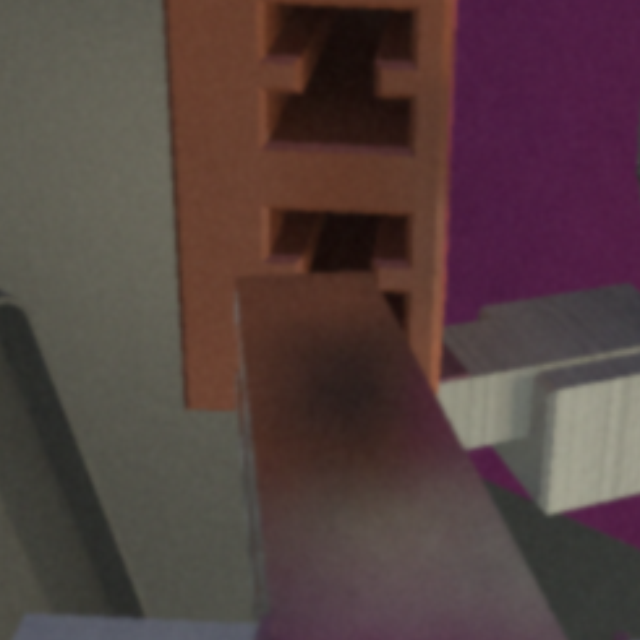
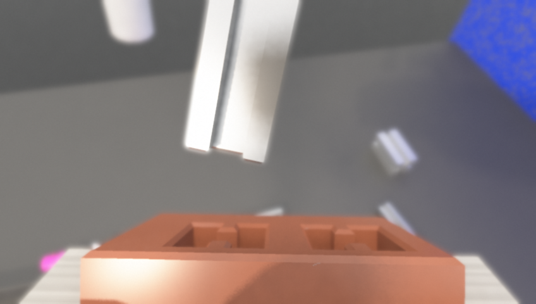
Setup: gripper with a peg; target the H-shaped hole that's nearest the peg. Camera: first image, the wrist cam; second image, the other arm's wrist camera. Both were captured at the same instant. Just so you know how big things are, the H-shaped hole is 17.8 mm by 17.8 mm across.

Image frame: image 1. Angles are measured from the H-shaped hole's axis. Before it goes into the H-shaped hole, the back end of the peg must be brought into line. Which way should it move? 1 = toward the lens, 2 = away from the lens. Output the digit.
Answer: 2
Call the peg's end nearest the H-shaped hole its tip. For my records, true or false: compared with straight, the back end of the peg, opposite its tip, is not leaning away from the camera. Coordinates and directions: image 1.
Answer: True
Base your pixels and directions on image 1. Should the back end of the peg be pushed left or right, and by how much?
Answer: Left, 9°
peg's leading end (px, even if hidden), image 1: (302, 336)
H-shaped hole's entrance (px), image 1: (336, 276)
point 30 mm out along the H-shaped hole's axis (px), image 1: (305, 398)
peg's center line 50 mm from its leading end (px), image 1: (354, 530)
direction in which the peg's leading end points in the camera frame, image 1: [-0.21, -0.20, 0.96]
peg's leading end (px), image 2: (231, 149)
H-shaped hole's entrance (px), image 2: (223, 233)
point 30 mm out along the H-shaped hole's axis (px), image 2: (226, 94)
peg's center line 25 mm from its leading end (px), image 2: (253, 32)
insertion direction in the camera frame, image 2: [-0.01, 1.00, -0.01]
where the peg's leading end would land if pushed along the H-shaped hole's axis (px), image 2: (229, 231)
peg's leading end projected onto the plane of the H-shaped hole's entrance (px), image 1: (322, 269)
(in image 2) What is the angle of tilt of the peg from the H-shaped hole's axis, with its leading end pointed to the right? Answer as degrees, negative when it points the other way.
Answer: -9
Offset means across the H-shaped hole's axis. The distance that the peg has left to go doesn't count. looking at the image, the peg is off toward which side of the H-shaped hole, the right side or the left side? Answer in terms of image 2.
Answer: the right side
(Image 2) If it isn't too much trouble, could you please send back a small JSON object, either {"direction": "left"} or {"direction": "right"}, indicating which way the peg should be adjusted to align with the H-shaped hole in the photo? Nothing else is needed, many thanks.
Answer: {"direction": "left"}
